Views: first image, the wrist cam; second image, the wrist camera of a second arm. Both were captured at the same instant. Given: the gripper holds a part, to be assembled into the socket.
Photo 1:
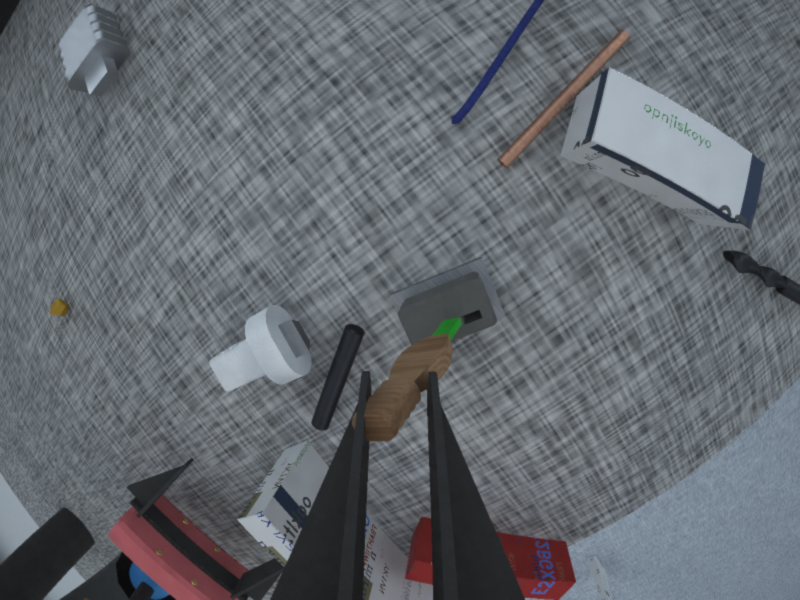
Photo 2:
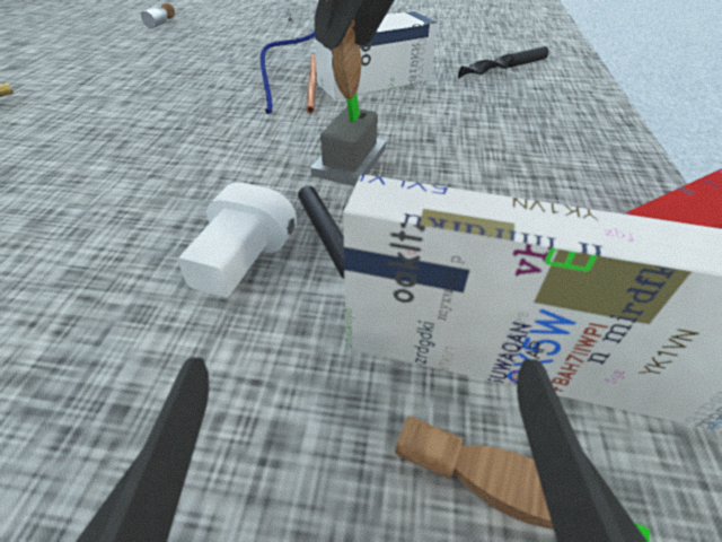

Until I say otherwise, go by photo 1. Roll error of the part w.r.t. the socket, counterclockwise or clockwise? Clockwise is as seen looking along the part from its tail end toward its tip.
Clockwise

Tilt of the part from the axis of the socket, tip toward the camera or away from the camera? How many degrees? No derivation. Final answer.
Toward, 6 deg

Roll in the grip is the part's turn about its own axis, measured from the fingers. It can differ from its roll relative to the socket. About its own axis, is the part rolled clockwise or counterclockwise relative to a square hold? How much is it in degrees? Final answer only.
Counterclockwise, 21 deg

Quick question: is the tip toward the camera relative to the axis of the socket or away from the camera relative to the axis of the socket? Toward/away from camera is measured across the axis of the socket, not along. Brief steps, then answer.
Photo 1: tip at (453, 321), socket at (472, 317)
Photo 2: tip at (354, 118), socket at (362, 115)
Let g be the gap along the axis, d the offset away from photo 1's camera, and s the offset to the right in photo 1
s ≈ -8.5 mm
In photo 1 it looks 0.4 mm out along the axis: 0.28 g + 0.96 d + 0.09 s = 0.4
In photo 2 it looks -1.7 mm out along the axis: 0.91 g - 0.26 d + 0.34 s = -1.7
Solving: g = 1.5 mm, d = 0.8 mm
Final answer: Away

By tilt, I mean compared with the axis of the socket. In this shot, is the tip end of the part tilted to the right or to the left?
It's tilted to the right.
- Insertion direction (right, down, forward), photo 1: [0.14, -0.22, 0.97]
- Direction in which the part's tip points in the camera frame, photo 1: [0.41, -0.33, 0.85]
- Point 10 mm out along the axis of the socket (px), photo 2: (362, 99)
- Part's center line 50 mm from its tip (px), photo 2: (343, 40)
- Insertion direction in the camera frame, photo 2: [-0.02, 0.70, 0.71]
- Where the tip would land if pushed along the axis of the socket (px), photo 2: (354, 120)
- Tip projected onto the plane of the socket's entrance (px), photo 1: (453, 320)

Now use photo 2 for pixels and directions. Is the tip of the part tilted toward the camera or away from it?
away

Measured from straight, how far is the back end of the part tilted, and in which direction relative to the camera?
17°, toward the camera

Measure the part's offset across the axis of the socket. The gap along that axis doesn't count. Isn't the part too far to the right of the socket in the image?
No

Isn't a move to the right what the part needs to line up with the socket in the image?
Yes

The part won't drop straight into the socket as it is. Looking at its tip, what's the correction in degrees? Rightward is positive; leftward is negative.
-6°

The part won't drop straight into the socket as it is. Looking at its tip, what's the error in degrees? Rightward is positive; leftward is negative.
+6°
